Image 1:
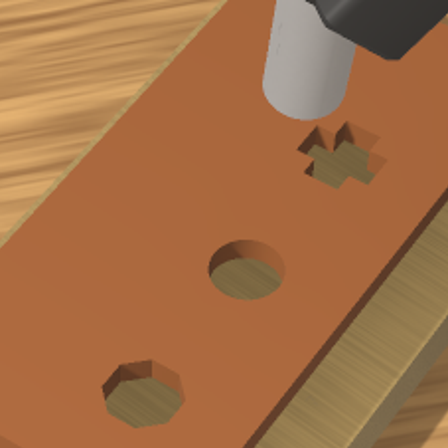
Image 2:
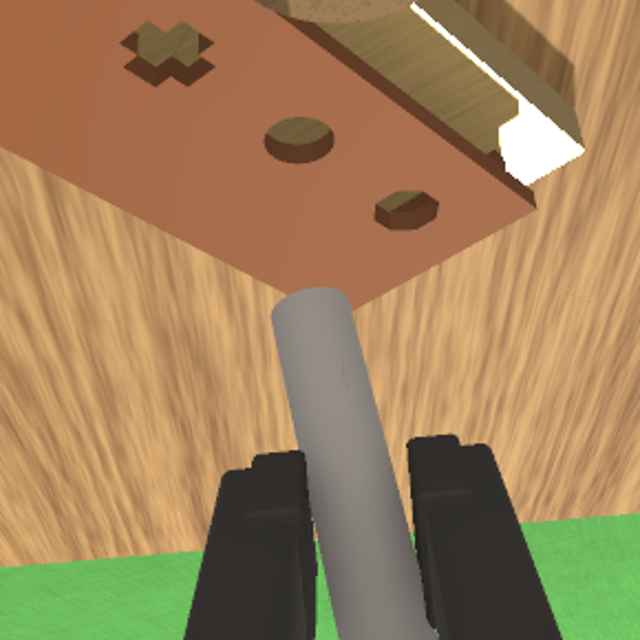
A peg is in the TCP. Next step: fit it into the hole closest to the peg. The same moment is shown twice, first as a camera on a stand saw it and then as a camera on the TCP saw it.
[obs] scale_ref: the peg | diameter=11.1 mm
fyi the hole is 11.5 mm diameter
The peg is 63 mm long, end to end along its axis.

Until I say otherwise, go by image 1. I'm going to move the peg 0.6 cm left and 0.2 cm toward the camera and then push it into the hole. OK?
Not yet. Swing the peg's tail end 3 degrees left and 7 degrees away from the camera, pivoting on its tip. Then make that move, and push it straight in.
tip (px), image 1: [304, 85]
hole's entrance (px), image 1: [246, 269]
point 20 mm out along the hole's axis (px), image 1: [253, 178]
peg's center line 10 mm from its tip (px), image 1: [313, 37]
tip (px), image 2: [310, 310]
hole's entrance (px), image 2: [299, 141]
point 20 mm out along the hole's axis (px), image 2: [305, 240]
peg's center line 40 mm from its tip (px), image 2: [375, 586]
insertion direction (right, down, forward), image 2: [-0.11, -0.81, 0.58]
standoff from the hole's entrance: 3.7 cm
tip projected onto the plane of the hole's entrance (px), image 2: [297, 115]
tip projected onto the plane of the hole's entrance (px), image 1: [285, 261]
